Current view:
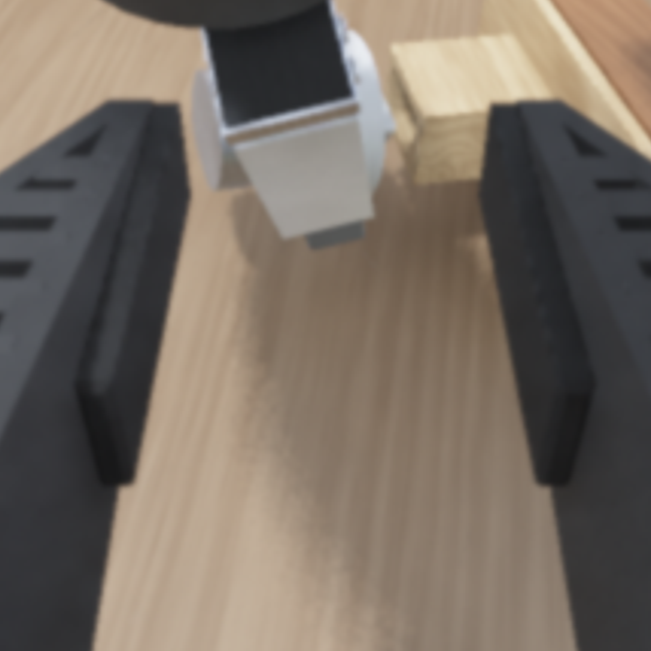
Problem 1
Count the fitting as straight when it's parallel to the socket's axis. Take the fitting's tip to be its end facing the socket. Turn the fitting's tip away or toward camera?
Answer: toward

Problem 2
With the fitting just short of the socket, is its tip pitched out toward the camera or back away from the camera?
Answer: Back away from the camera

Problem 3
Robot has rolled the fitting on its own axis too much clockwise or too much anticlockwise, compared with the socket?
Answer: clockwise

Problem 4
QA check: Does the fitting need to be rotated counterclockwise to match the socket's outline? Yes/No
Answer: Yes
